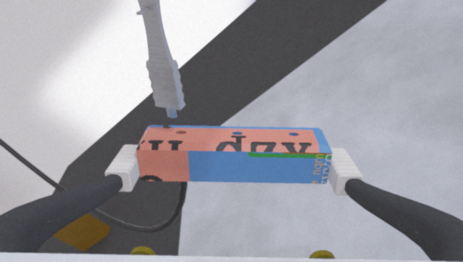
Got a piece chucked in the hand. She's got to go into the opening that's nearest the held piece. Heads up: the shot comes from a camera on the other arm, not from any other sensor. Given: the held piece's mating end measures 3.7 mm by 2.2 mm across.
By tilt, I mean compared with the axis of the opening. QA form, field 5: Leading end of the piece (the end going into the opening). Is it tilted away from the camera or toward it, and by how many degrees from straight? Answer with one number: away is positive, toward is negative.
6°
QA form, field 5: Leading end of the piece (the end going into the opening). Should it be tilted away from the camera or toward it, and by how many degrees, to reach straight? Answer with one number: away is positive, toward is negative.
-6°
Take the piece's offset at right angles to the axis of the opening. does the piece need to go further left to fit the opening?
no
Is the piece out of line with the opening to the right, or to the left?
left
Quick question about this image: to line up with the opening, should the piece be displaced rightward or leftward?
It should be displaced rightward.
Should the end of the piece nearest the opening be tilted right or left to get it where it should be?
left
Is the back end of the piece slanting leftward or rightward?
It slants leftward.
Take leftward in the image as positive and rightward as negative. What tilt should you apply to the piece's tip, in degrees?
5°
